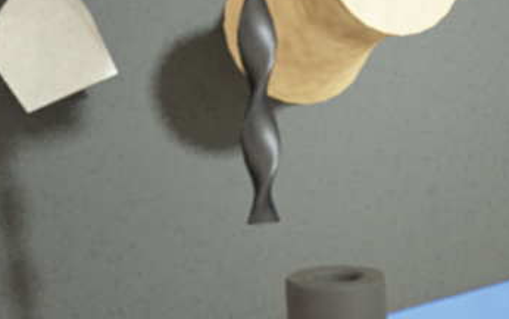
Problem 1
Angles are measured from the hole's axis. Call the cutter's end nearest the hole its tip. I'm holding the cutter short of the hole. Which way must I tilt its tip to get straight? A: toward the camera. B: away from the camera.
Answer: B
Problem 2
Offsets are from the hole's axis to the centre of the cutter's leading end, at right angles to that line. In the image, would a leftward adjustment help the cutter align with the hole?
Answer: No
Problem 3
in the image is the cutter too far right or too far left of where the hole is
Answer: too far left
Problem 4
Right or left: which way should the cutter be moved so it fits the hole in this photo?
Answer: right
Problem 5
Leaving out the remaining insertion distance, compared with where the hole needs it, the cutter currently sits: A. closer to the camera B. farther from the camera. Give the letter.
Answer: A
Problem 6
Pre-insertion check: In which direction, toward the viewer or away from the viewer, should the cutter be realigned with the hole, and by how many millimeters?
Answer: Away from the viewer, 4.0 mm
